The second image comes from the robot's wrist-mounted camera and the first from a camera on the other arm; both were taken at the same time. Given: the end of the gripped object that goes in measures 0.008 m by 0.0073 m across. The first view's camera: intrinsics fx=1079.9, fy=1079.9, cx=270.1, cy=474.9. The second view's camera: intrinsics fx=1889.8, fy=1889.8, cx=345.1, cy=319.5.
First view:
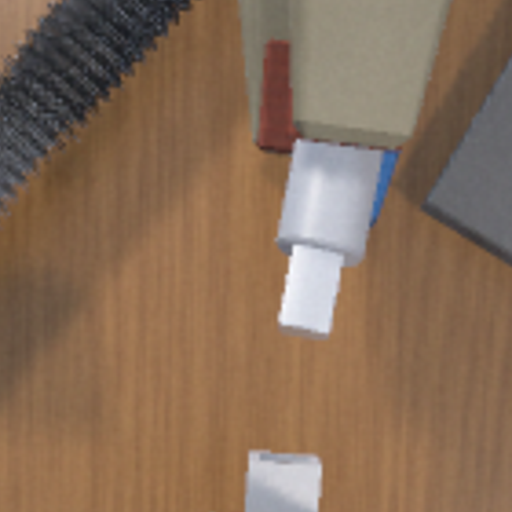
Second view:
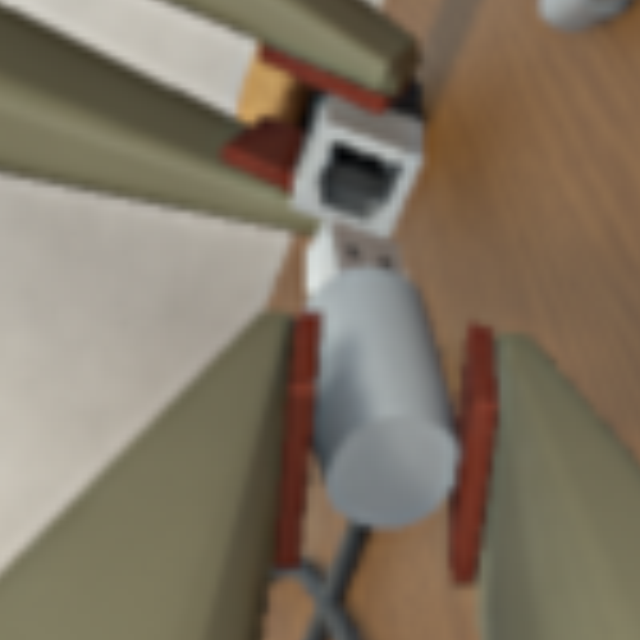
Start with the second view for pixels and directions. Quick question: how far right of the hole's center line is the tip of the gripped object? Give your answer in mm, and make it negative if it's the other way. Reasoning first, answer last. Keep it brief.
Tip at (346, 257), hole at (356, 183)
Gap along the axis ≈ 18.9 mm
Pushed straight in, it lands at (352, 193)
Its miss has a component of 3.3 px left
Scale that way ≈ 9.05 px/mm
Offset = 3.3 / 9.05 = 0.4 mm
=> -0.4

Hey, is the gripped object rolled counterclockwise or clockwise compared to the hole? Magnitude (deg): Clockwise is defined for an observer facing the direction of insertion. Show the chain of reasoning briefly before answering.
Across its tip, its midline runs from (311, 244) to (381, 269)
Matched to the hole, that would run from (309, 246) to (382, 267)
So it's rolled about 5° clockwise
=> clockwise, 5°

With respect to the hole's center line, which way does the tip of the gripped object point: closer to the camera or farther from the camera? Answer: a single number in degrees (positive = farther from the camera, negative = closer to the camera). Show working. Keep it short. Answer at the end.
Tip at (346, 257)
30 mm back along its center line: (384, 434)
If it were straight, that would be at (335, 384)
The difference has a component of 49.3 px farther from the camera
At about 10.23 px/mm, that's 49.3 / 10.23 = 4.8 mm
Its tail end leans asin(4.8 / 30) = 9° that way, so its tip points closer to the camera
=> -9

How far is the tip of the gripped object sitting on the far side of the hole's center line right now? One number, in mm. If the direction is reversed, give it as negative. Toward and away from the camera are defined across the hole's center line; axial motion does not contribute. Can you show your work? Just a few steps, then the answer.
The second view: tip at (346, 257), hole at (356, 183)
The first view: tip at (303, 333), hole at (284, 458)
Let g be the gap along the axis, d the offset away from the second view's camera, and s the offset to the right in the second view
s ≈ -0.4 mm
In the second view it looks 7.5 mm out along the axis: 0.33 g + 0.94 d = 7.5
In the first view it looks 18.7 mm out along the axis: 0.99 g + 0.04 d + 0.13 s = 18.7
Solving: g = 18.9 mm, d = 1.3 mm
=> 1.3
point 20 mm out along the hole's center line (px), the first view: (295, 324)
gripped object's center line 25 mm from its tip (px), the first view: (335, 169)
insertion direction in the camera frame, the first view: [-0.08, 0.99, 0.15]
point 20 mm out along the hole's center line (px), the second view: (350, 249)
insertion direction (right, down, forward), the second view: [0.03, -0.40, 0.92]
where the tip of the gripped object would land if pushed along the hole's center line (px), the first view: (293, 459)

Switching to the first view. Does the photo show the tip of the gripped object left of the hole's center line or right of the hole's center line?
right

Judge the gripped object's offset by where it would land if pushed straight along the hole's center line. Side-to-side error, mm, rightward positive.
1.3 mm
